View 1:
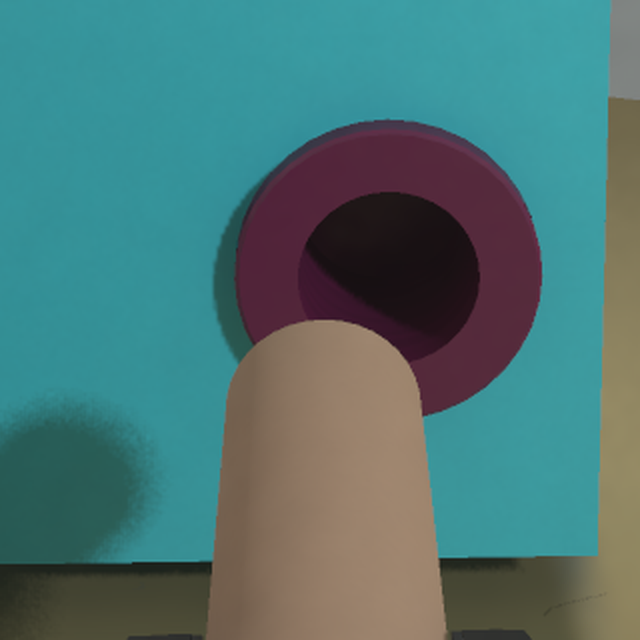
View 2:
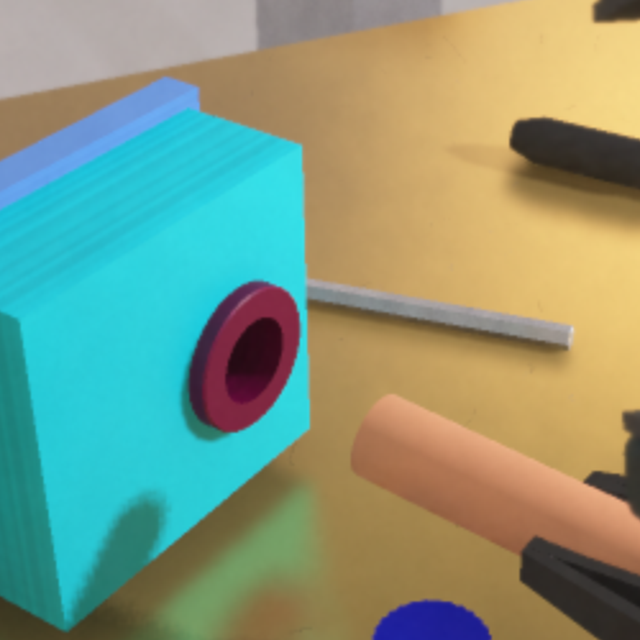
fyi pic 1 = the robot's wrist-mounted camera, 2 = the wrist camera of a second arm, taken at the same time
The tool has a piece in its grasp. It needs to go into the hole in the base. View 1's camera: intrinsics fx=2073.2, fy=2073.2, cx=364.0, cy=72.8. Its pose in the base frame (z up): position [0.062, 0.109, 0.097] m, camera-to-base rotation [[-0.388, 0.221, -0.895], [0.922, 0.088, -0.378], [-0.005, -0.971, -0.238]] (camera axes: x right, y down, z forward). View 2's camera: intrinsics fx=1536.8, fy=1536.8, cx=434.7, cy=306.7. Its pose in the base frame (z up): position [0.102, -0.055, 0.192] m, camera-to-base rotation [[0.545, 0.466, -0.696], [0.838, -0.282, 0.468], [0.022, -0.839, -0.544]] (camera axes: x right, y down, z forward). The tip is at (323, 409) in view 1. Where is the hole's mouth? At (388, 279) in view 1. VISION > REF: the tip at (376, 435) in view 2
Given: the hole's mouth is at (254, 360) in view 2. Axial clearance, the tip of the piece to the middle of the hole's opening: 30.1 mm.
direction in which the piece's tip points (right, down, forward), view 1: [-0.03, -0.30, 0.95]
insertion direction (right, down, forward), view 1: [-0.02, -0.24, 0.97]
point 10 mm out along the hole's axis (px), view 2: (300, 379)
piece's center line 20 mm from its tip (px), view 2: (479, 484)
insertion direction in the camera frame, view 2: [-0.84, -0.31, 0.44]
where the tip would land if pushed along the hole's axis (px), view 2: (233, 374)
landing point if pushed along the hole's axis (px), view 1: (322, 275)
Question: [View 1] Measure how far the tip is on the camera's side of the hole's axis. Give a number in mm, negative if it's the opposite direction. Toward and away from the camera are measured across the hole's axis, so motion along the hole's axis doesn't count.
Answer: 0.7
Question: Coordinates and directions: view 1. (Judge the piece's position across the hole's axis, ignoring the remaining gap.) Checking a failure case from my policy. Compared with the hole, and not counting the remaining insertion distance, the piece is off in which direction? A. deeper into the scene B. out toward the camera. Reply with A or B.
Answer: B
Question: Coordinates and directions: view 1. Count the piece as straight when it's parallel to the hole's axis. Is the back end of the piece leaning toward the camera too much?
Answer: No
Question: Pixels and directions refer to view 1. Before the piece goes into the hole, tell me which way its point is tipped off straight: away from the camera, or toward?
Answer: Toward
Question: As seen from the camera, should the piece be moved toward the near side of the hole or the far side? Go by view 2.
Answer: far
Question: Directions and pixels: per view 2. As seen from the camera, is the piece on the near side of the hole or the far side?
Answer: near
